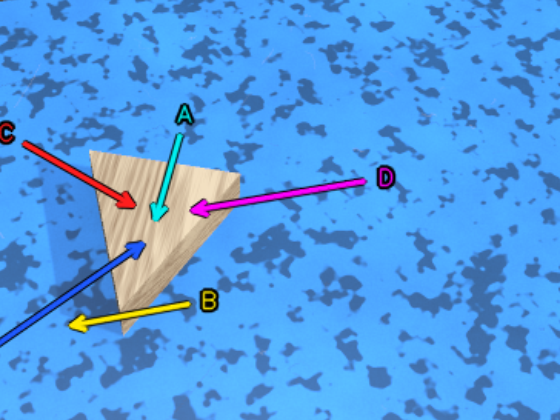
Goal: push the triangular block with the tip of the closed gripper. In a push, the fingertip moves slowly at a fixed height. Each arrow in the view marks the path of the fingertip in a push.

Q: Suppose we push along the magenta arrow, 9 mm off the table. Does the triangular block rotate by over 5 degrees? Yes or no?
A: Yes
